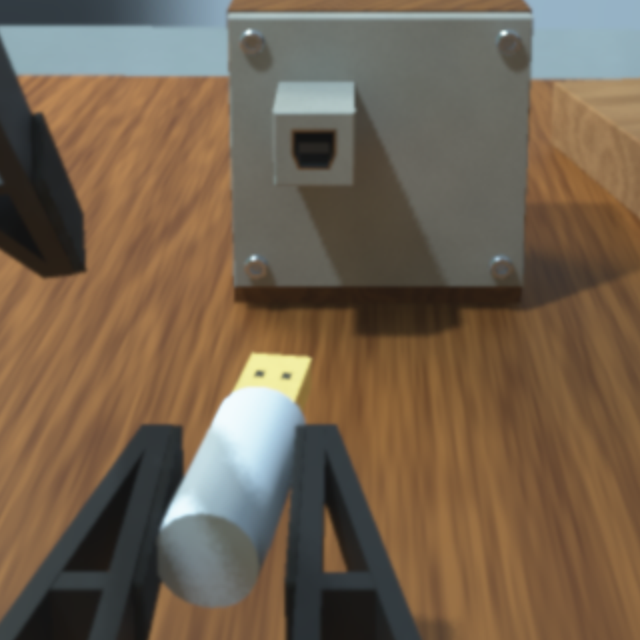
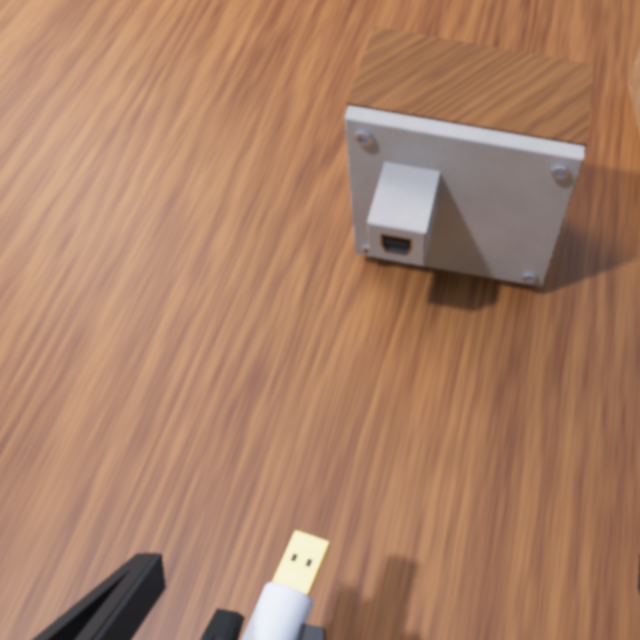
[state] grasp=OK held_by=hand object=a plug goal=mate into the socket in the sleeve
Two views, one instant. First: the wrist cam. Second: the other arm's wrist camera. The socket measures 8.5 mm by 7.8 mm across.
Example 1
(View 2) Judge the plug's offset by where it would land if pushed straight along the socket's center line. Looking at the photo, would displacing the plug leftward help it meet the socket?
No

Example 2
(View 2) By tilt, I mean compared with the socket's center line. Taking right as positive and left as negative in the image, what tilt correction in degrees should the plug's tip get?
-9°

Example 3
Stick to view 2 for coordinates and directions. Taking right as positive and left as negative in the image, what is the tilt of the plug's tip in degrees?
9°

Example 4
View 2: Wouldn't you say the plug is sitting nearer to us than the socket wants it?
No

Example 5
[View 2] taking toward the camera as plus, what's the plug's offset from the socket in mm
-4.0 mm

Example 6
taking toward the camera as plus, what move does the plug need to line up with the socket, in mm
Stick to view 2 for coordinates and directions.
+4.0 mm
